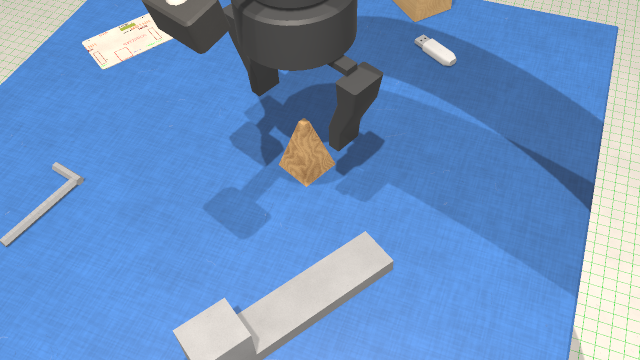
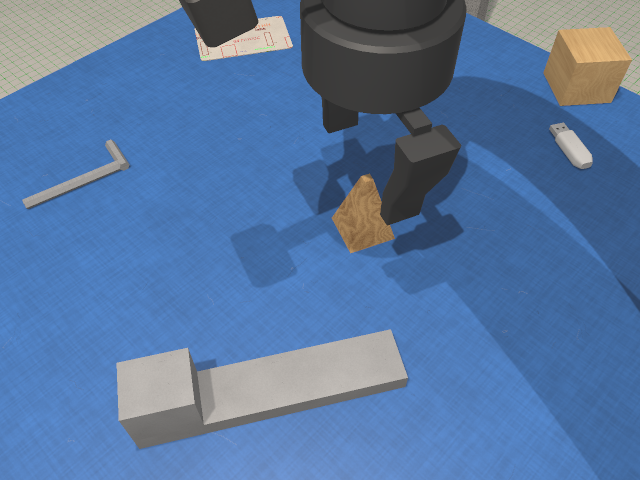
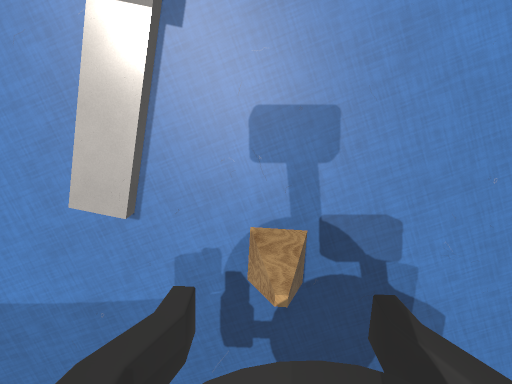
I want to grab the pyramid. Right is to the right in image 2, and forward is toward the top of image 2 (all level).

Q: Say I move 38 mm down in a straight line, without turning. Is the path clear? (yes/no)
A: yes
